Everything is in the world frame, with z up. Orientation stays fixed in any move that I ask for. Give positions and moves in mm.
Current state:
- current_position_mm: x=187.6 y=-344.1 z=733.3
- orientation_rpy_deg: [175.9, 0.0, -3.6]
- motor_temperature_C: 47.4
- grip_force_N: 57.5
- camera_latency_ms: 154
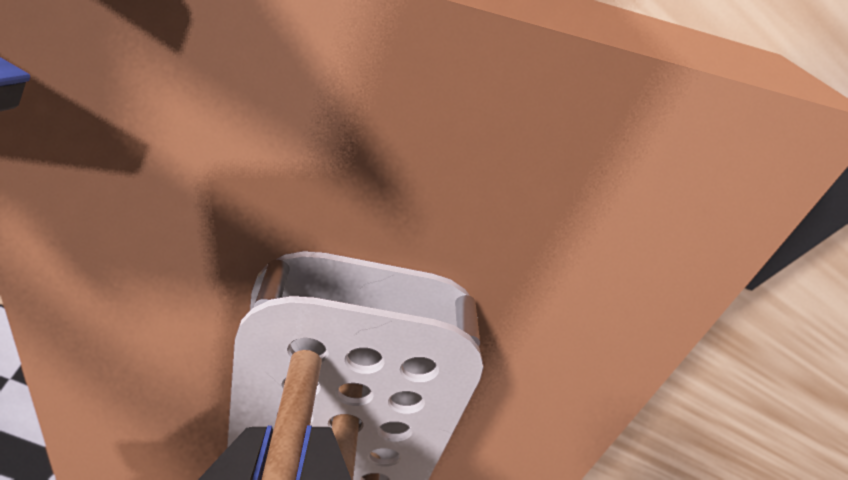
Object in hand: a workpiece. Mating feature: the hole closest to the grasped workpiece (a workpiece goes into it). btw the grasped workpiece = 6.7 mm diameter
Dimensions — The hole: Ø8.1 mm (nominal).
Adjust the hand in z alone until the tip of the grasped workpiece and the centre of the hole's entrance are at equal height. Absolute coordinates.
x=187.6 y=-344.1 z=731.2
